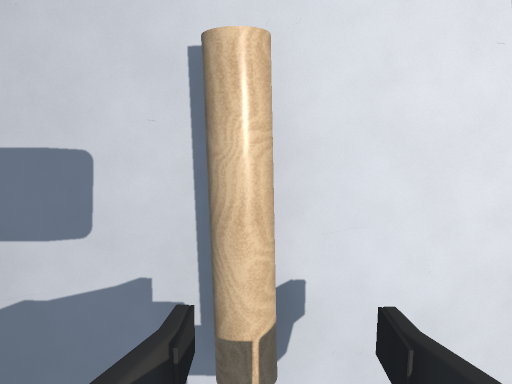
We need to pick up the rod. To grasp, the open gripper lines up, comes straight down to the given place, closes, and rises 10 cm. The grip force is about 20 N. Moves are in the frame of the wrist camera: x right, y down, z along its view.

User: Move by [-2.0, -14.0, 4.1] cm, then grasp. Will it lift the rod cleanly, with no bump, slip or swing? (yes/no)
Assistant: no

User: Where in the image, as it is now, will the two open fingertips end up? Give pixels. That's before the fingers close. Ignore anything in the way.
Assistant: [167, 10] and [310, 11]

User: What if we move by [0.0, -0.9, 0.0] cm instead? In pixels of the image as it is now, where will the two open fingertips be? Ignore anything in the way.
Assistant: [194, 304] and [376, 306]

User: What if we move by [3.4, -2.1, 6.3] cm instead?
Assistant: [276, 249] and [403, 250]
